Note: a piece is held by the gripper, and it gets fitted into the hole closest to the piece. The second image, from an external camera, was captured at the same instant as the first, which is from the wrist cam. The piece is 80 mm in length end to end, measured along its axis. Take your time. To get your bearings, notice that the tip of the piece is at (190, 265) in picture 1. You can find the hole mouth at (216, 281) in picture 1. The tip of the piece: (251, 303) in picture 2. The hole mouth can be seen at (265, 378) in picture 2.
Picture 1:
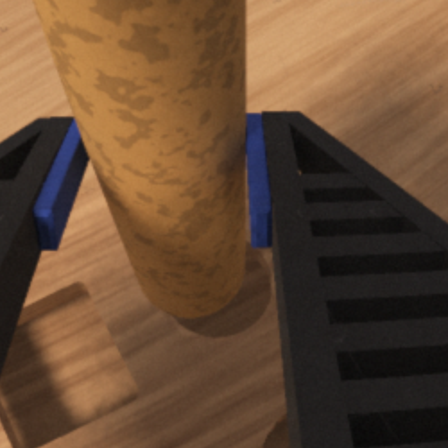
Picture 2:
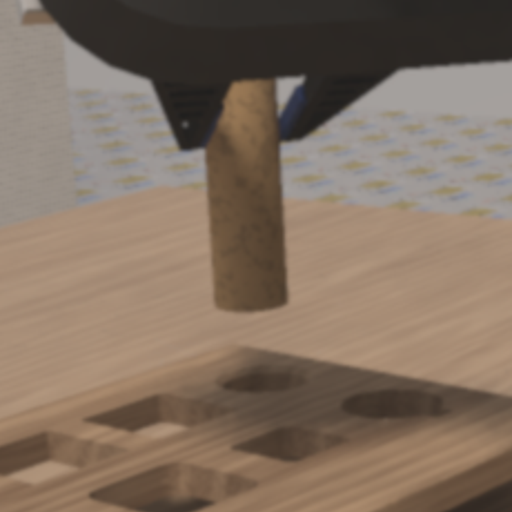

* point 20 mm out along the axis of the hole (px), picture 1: (213, 244)
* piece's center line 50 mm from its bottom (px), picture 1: (161, 108)
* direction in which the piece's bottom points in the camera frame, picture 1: [0.02, 0.51, 0.86]
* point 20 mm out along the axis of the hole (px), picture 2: (260, 304)
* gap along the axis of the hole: 21.6 mm
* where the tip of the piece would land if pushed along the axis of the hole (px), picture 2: (256, 384)
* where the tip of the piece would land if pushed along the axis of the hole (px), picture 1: (197, 302)
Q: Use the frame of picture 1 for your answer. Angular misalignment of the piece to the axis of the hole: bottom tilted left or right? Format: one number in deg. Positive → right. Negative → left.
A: 0.0
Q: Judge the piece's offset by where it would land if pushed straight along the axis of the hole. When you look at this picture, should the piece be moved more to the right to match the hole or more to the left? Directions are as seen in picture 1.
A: right
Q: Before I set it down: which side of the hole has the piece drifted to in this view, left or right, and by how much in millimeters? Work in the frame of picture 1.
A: Left, 4.5 millimeters
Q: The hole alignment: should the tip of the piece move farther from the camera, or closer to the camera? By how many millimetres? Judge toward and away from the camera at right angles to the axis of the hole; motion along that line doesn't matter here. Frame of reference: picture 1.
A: farther, 3.9 mm
